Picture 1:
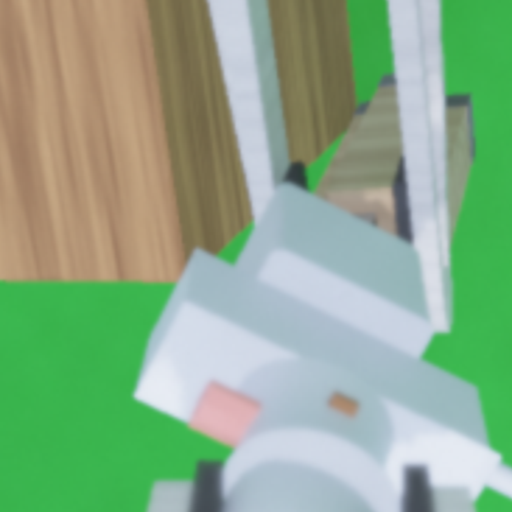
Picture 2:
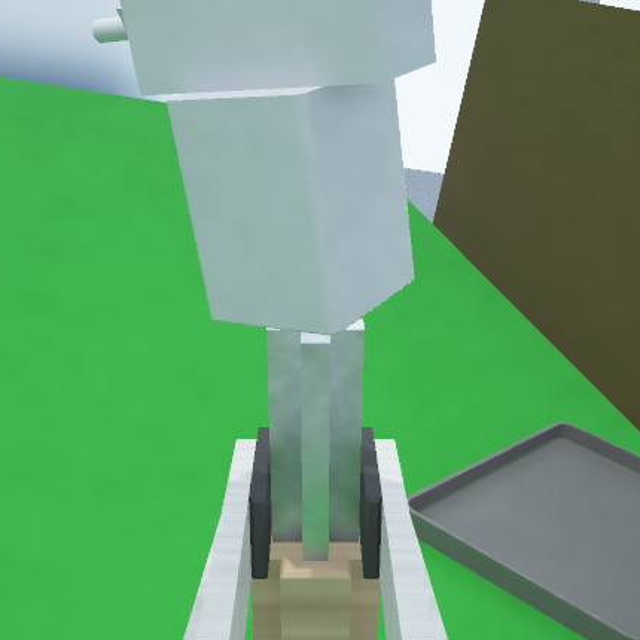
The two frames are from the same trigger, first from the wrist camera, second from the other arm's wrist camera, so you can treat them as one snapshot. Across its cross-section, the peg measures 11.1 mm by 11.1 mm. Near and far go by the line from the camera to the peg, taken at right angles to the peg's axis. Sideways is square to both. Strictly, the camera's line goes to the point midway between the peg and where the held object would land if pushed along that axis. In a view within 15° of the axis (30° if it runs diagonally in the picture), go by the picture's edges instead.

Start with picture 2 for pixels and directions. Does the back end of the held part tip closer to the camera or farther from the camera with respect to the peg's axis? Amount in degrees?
Farther, 1°
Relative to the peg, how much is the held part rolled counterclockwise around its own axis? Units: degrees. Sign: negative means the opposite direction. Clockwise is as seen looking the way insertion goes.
-34
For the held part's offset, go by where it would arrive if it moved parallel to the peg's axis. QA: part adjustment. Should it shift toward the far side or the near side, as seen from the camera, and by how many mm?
Far side, 9.0 mm
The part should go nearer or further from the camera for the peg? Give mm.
Further, 9.0 mm.
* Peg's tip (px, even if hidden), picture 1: [333, 345]
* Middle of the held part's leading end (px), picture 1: [315, 283]
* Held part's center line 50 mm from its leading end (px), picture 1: [312, 503]
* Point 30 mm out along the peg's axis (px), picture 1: [287, 466]
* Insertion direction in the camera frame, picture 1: [0.14, -0.41, 0.90]
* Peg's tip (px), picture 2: [315, 324]
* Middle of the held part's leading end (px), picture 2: [314, 299]
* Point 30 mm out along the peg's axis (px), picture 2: [315, 42]
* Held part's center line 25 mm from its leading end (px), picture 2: [274, 40]
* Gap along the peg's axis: 0.63 cm
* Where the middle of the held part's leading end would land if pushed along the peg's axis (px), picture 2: [314, 356]
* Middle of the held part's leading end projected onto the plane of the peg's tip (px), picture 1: [324, 263]
